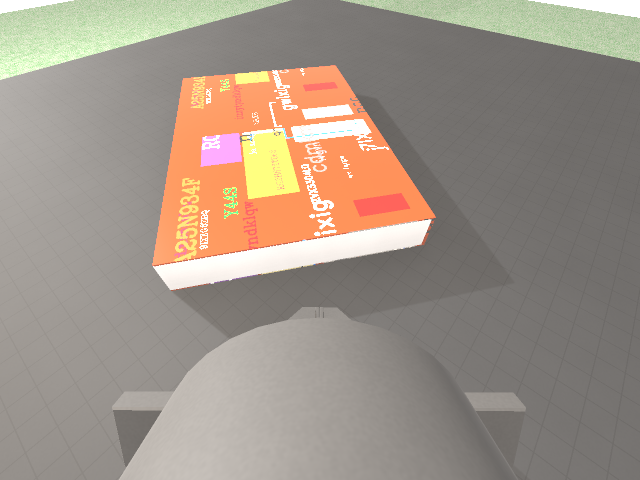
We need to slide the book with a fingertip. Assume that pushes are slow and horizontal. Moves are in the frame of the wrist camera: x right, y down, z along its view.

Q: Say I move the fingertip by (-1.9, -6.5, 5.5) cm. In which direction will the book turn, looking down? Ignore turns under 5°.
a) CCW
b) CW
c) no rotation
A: c

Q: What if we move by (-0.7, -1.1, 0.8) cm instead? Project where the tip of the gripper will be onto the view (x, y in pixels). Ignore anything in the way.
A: (305, 286)
